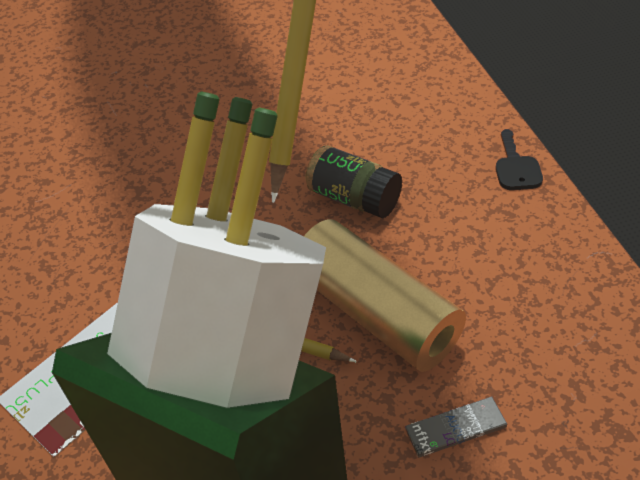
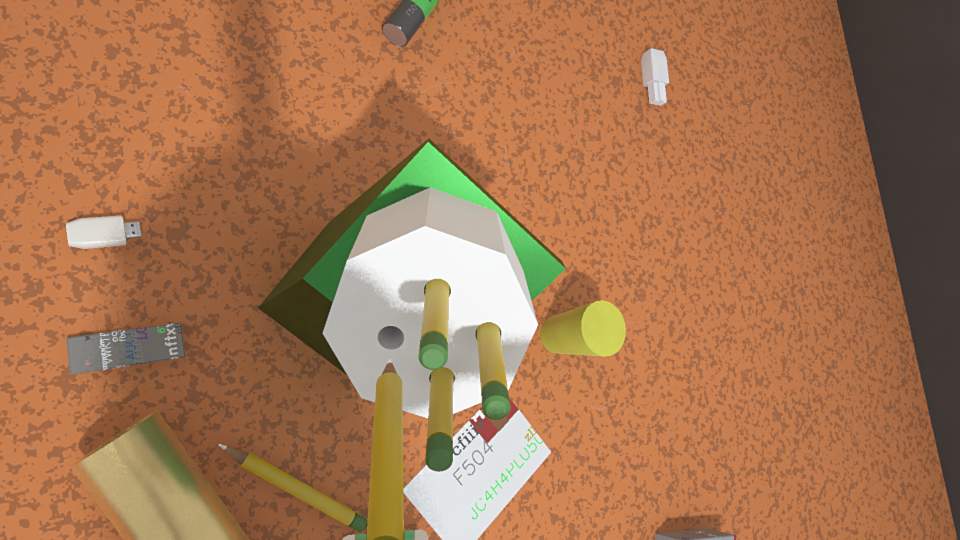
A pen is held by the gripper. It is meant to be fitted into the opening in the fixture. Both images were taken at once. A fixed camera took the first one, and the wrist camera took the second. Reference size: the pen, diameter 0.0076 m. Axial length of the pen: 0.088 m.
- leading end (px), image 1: (273, 202)
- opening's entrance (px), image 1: (268, 236)
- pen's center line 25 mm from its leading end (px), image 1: (284, 133)
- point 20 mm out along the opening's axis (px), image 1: (281, 182)
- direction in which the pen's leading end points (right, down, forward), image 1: [-0.17, 0.96, 0.23]
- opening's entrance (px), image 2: (390, 337)
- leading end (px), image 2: (390, 360)
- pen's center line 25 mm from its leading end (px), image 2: (388, 403)
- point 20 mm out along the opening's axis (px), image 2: (384, 368)
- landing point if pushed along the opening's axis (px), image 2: (393, 341)
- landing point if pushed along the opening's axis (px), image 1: (265, 234)

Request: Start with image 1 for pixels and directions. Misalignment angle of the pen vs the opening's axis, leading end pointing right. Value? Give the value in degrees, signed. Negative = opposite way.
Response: +4

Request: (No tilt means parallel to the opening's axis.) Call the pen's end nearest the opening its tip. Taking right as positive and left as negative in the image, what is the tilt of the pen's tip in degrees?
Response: 4°

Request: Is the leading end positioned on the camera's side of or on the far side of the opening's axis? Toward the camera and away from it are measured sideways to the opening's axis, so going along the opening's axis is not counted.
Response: far side

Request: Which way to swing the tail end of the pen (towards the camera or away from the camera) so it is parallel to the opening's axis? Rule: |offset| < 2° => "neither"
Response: neither

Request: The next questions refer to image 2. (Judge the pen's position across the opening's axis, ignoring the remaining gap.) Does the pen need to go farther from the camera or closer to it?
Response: Closer to the camera, by 1 mm.

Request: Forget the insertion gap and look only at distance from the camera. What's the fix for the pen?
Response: Move it toward the camera.
